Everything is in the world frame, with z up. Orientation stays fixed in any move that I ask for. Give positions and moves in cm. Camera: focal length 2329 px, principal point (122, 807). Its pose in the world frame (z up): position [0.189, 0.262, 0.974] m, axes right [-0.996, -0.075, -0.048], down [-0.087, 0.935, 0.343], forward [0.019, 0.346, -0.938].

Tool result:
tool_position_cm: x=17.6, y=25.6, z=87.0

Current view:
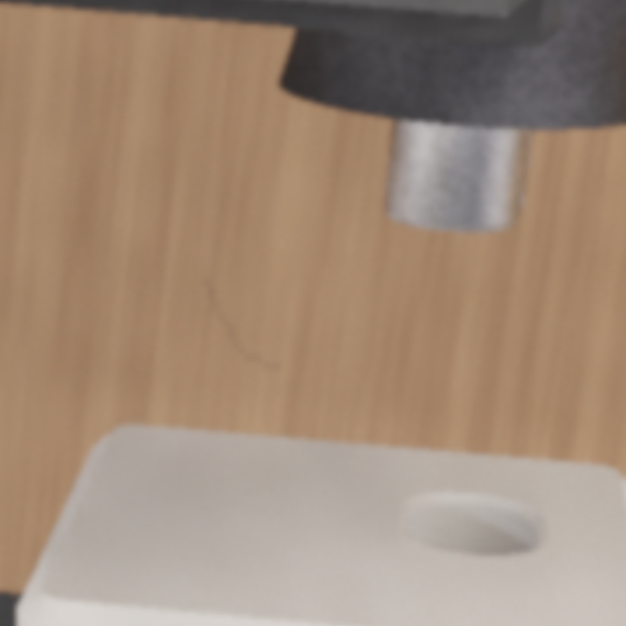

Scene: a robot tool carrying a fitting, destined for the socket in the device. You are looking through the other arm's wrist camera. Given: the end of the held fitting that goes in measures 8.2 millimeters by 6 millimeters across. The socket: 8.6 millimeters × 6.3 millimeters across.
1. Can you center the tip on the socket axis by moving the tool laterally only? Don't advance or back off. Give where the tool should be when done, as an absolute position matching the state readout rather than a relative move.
x=17.3, y=25.6, z=86.8
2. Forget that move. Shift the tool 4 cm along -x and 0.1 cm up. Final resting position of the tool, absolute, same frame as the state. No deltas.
x=13.6, y=25.6, z=87.1
